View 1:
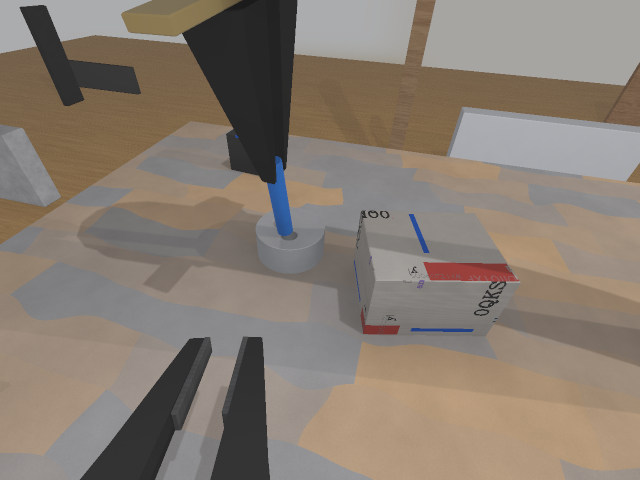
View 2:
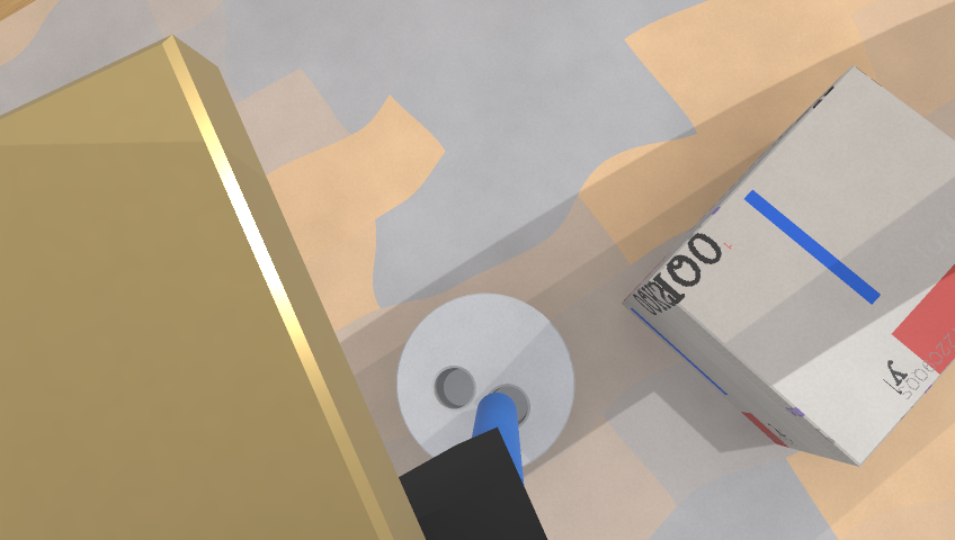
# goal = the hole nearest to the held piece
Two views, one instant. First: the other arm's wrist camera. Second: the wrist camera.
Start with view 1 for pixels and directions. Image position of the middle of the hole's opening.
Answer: x=289, y=234
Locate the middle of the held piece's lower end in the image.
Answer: x=285, y=230
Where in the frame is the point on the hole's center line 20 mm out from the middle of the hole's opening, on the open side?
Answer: x=288, y=214
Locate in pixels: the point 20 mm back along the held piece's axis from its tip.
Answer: x=281, y=213
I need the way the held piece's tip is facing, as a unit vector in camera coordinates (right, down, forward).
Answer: [0.06, 0.65, 0.76]
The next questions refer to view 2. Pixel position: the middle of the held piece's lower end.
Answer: x=496, y=412
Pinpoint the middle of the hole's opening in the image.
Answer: x=507, y=407
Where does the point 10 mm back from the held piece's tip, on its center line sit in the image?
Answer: x=496, y=419
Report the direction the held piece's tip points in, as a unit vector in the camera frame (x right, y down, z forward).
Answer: [0.04, 0.00, 1.00]
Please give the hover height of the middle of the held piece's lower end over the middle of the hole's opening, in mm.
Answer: 3.0
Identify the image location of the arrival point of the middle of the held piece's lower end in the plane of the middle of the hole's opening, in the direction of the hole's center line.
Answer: x=497, y=411
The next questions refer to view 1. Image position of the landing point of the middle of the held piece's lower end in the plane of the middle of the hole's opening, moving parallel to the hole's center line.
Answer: x=285, y=233
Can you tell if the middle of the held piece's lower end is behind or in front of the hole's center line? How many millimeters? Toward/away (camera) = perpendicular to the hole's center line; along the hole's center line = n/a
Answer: 1.5 mm behind
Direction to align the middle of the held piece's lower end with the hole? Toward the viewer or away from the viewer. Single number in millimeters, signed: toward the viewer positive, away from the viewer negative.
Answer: 1.5
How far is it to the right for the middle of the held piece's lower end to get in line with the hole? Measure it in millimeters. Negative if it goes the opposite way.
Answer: 3.2
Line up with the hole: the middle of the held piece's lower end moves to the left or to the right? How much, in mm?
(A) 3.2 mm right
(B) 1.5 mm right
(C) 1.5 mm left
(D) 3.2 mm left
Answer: A
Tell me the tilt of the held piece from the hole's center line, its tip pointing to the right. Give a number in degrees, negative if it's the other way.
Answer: 6
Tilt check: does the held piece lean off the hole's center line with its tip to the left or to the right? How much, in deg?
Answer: 6 degrees right
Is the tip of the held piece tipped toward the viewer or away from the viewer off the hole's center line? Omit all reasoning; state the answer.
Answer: away
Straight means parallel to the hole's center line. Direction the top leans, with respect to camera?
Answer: Toward the camera.
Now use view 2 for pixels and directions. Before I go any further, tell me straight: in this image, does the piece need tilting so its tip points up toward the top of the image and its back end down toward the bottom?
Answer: No
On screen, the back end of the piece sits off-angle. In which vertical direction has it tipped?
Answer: Down
